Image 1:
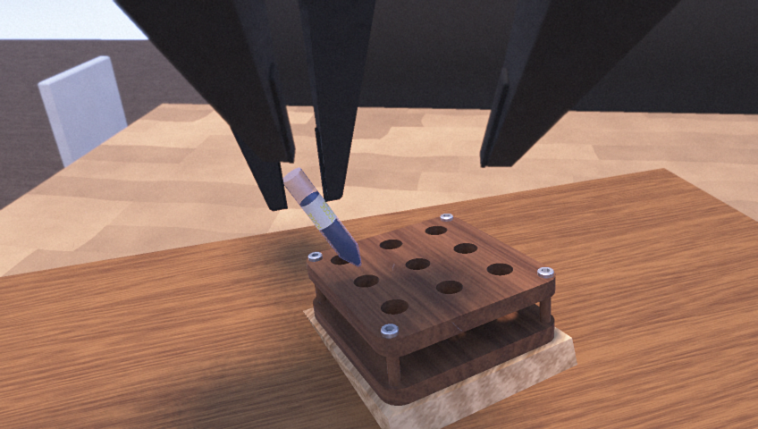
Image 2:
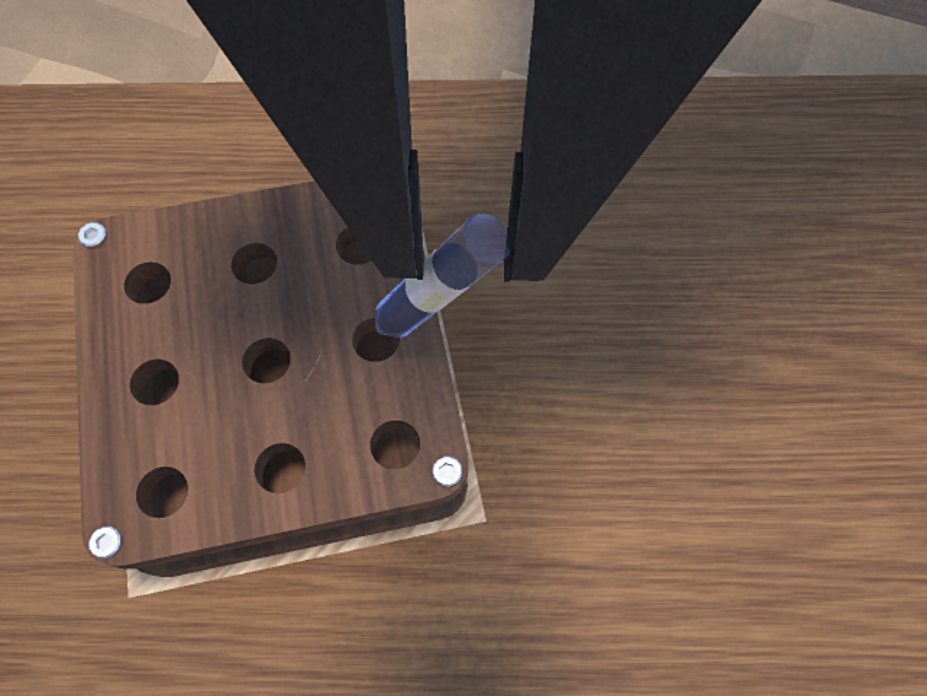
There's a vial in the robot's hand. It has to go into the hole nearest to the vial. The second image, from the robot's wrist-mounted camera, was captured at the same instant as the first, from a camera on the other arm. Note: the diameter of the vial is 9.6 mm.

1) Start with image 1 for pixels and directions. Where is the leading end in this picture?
[359, 264]

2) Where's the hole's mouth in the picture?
[366, 280]

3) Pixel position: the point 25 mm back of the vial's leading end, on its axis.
[327, 222]

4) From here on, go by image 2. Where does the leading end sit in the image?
[381, 329]

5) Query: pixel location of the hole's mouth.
[375, 339]

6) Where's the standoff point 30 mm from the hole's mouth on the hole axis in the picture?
[361, 285]

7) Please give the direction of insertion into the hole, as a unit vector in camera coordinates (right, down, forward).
[-0.01, 0.36, 0.93]

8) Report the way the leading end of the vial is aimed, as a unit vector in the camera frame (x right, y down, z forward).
[-0.46, 0.29, 0.84]

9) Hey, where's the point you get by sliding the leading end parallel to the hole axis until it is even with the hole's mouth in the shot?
[384, 342]

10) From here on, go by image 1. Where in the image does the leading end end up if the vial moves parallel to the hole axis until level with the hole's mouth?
[361, 281]

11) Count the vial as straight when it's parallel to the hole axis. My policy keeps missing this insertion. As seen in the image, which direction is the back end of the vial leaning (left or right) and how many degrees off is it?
Left, 27 degrees

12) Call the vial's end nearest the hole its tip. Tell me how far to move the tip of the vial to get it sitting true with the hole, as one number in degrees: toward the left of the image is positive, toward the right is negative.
27°

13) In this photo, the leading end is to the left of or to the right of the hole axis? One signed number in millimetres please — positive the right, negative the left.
-2

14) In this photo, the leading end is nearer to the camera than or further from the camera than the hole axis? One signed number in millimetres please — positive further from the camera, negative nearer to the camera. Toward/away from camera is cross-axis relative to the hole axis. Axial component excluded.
0

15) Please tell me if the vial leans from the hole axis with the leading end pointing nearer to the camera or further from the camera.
further

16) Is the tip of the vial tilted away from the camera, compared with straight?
Yes
